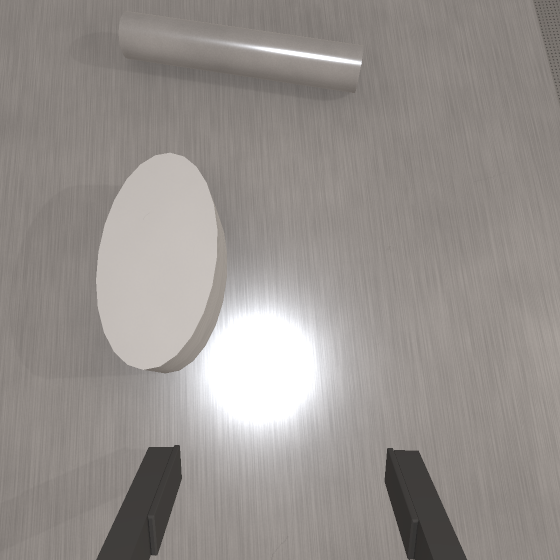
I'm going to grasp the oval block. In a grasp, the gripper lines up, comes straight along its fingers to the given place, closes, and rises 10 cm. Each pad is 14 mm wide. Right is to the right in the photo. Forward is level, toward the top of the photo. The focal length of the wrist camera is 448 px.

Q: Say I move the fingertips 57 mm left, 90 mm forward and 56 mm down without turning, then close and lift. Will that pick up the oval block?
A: Yes

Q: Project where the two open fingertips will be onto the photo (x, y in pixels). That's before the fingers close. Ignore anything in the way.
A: (104, 257) and (239, 259)

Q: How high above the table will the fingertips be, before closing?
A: 12 mm

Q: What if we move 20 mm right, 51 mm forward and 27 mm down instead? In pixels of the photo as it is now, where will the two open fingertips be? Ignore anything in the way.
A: (248, 325) and (412, 326)
